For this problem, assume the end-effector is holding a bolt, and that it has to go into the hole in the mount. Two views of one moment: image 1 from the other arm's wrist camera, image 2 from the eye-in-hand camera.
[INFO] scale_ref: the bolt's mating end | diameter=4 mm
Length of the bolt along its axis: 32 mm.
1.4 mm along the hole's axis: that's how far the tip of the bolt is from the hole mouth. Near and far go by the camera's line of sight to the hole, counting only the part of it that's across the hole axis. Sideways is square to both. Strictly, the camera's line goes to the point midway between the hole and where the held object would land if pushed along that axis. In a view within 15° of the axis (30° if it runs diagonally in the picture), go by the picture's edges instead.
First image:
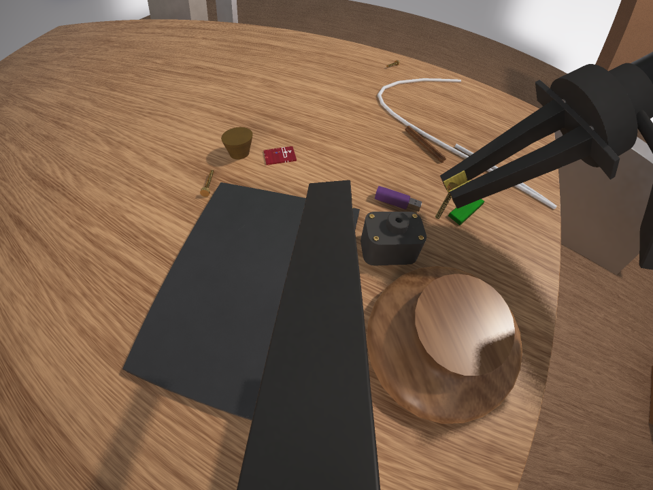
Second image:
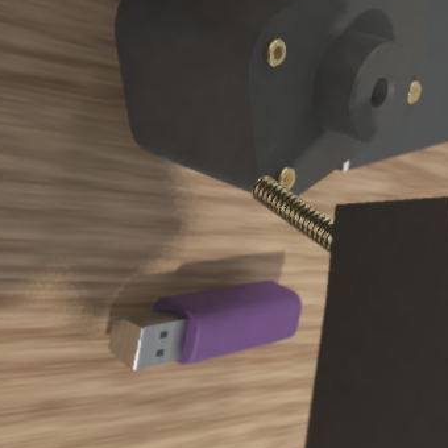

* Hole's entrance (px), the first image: [398, 219]
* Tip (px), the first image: [437, 217]
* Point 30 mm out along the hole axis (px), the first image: [408, 191]
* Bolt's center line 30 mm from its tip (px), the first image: [453, 188]
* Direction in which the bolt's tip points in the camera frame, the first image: [-0.21, 0.67, 0.71]
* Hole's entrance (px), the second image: [383, 94]
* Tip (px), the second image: [261, 187]
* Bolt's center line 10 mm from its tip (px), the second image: [307, 220]
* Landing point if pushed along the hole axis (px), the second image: [253, 184]
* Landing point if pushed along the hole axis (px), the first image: [436, 218]
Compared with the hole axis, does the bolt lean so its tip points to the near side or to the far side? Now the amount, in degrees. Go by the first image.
Near side, 10°
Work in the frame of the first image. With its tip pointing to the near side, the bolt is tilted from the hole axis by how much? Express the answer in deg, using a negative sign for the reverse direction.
10
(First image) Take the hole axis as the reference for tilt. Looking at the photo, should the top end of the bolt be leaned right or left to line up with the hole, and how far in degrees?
Left, 5°
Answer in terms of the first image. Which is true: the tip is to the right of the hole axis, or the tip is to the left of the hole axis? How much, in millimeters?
Right, 27 mm
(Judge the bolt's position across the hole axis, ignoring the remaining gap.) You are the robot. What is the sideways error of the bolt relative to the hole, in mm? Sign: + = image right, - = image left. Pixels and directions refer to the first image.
+27 mm
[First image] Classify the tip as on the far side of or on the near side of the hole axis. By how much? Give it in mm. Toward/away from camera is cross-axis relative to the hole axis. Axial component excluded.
Far side, 16 mm
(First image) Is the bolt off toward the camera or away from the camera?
away from the camera
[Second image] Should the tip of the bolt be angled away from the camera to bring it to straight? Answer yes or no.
no
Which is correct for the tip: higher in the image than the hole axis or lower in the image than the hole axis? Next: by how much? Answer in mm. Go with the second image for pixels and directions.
Lower, 19 mm
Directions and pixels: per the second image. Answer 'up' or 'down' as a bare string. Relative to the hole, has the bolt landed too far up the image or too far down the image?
down
